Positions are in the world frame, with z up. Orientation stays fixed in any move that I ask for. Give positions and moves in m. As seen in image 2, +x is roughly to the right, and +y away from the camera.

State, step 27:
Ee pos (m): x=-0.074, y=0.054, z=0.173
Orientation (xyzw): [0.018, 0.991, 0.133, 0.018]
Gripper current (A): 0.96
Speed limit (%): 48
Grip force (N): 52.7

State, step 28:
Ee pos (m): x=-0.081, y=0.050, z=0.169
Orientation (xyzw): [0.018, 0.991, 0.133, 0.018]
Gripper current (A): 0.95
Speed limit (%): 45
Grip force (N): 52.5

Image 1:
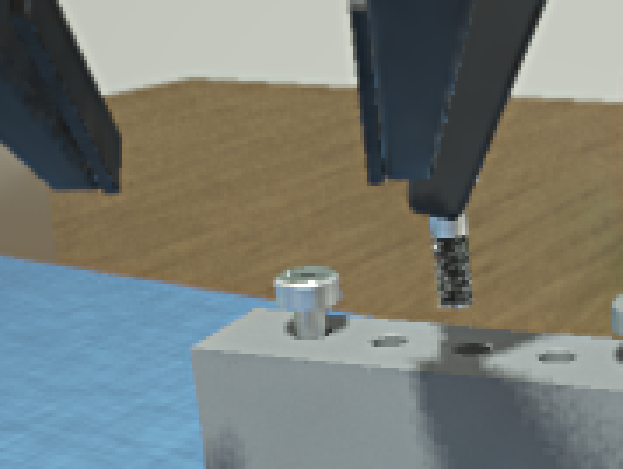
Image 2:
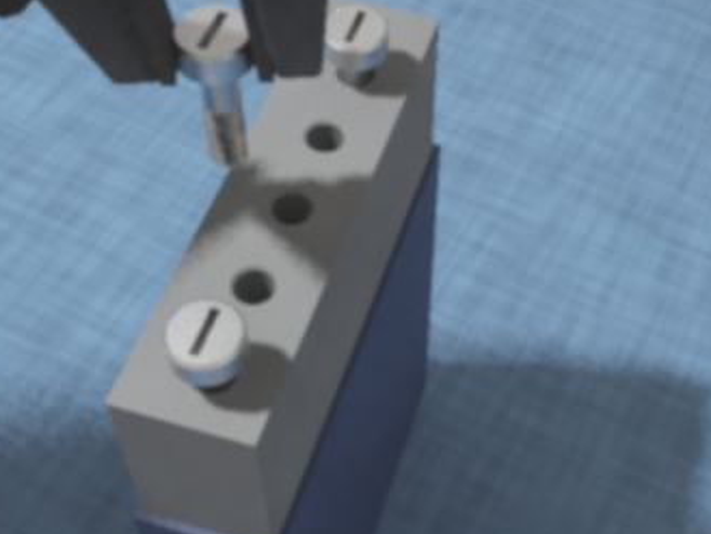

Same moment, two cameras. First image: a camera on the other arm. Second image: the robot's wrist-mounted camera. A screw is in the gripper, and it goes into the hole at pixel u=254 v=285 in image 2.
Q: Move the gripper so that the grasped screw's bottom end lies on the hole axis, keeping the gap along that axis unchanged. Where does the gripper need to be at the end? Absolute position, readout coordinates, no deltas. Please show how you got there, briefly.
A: Now at x=-0.081, y=0.050, z=0.169
Move by x=0.003, y=-0.017, z=0.000
x: -0.081 + 0.003 = -0.078
y: 0.050 - 0.017 = 0.033
z: 0.169 + 0.000 = 0.169
Answer: x=-0.078, y=0.033, z=0.169
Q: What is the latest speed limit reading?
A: 45%
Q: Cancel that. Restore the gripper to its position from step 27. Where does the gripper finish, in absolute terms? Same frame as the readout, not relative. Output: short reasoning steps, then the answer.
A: Now at x=-0.081, y=0.050, z=0.169
Move by x=0.007, y=0.004, z=0.004
x: -0.081 + 0.007 = -0.074
y: 0.050 + 0.004 = 0.054
z: 0.169 + 0.004 = 0.173
Answer: x=-0.074, y=0.054, z=0.173
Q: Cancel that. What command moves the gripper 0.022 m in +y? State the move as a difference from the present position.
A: x=0.000, y=0.022, z=0.000
